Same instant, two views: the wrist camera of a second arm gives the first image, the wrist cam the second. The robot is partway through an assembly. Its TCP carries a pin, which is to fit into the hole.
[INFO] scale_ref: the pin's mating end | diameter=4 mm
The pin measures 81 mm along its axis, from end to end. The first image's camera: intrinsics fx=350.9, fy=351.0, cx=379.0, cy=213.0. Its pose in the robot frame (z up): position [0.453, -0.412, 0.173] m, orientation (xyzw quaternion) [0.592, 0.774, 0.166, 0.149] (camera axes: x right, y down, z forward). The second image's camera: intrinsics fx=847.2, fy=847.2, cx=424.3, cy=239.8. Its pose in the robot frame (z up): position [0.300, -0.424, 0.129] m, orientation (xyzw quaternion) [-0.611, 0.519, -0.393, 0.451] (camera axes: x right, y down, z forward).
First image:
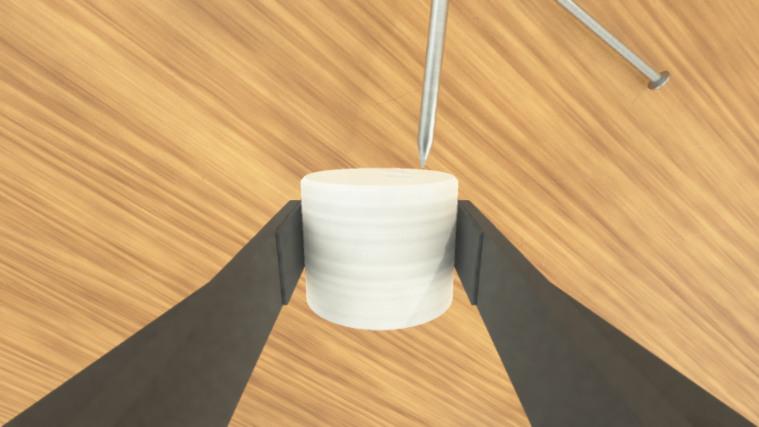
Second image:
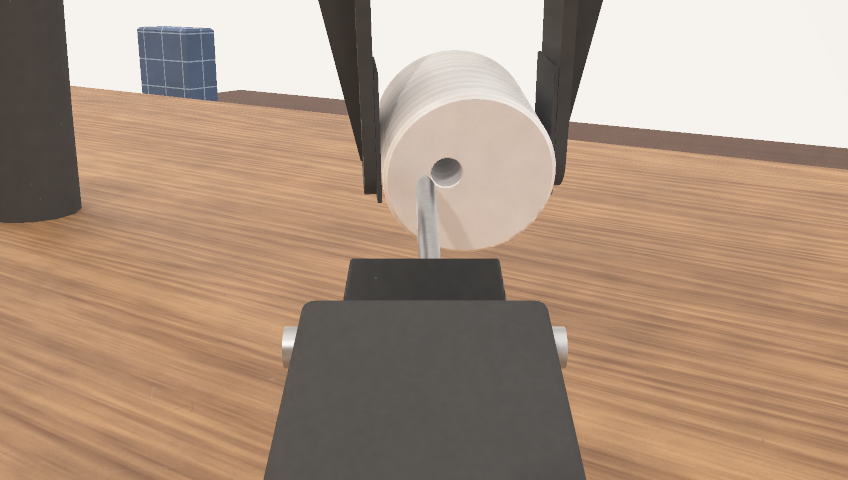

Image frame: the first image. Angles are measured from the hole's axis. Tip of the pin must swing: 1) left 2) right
2

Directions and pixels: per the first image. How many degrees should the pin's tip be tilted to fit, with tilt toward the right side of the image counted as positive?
5°
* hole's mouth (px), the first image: x=400, y=175
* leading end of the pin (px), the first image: x=422, y=167
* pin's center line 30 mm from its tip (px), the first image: x=436, y=32
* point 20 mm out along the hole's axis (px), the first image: x=402, y=90
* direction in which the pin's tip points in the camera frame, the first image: [-0.08, 0.97, 0.22]
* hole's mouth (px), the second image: x=446, y=172
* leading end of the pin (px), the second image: x=424, y=174
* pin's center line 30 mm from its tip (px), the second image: x=428, y=243
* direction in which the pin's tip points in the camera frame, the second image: [-0.02, -0.49, 0.87]
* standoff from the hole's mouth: 2.1 mm
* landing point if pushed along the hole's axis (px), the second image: x=423, y=170
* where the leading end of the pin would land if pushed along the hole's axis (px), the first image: x=422, y=176

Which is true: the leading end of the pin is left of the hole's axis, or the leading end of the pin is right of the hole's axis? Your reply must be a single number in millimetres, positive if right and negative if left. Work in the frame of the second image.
-4.8

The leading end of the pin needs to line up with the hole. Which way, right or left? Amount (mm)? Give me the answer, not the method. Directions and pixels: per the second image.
right, 4.8 mm

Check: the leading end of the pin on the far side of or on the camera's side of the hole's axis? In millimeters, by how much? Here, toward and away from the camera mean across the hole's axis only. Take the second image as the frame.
camera's side, 2.0 mm
